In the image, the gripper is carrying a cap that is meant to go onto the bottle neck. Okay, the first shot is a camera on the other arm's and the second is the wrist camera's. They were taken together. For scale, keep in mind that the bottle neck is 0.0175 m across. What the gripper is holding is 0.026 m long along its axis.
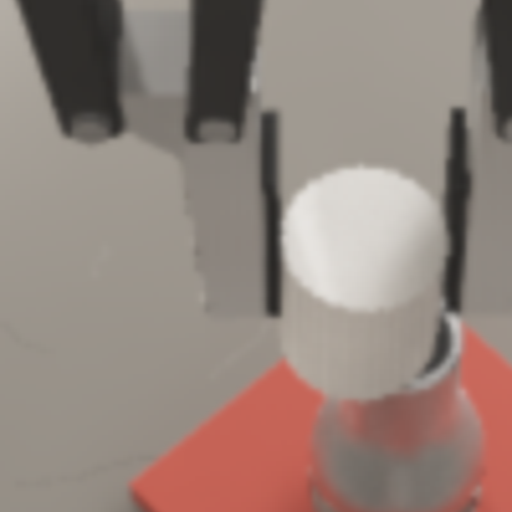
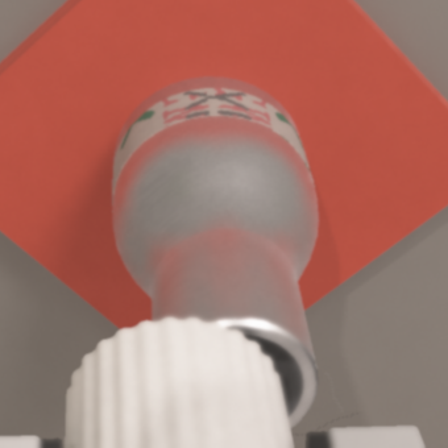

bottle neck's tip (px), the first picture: x=403, y=337
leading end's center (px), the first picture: x=357, y=331
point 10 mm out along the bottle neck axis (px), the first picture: x=405, y=301
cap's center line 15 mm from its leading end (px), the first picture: x=361, y=279
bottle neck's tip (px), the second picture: x=236, y=387
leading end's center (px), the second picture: x=174, y=402
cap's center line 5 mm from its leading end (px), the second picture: x=177, y=437
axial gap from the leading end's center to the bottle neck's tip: 2 mm
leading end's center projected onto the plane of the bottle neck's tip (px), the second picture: x=173, y=390
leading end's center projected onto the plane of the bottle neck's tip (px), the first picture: x=357, y=338
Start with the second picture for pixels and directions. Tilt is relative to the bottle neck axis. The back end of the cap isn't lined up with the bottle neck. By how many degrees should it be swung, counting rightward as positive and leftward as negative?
-2°
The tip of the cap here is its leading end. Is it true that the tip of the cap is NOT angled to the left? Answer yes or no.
no
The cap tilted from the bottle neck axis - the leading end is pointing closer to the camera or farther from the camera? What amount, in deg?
2° closer
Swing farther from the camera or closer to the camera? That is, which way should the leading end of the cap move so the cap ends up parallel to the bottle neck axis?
farther
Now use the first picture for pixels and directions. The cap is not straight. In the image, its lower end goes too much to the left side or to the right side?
left
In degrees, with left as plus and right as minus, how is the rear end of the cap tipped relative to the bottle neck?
-2°
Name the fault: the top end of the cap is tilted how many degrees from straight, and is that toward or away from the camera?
2 degrees toward the camera
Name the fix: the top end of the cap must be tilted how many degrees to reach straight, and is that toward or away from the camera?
2 degrees away from the camera
